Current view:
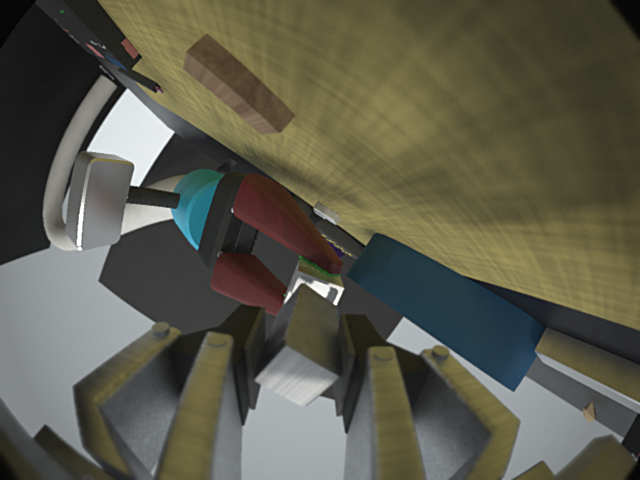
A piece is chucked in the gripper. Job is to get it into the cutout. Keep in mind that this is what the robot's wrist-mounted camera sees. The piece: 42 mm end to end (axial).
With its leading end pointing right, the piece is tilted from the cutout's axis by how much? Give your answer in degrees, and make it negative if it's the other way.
3
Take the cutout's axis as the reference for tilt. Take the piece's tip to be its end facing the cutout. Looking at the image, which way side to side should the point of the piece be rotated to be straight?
Left
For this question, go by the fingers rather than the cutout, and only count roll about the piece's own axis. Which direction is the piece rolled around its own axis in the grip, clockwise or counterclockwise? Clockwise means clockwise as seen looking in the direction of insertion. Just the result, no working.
clockwise
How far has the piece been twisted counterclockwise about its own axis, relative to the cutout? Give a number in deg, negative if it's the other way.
-15
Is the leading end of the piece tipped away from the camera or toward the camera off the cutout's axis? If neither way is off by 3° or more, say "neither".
neither
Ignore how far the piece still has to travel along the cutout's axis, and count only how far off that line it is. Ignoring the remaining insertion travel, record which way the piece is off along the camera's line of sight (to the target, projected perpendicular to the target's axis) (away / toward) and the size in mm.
Toward, 1.7 mm
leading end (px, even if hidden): (307, 309)
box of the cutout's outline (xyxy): [284, 274, 339, 324]
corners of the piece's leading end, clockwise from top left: (303, 284), (334, 306), (311, 332), (281, 312)
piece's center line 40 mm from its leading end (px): (295, 375)
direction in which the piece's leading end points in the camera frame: [0.02, -0.21, 0.98]
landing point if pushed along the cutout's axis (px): (308, 297)
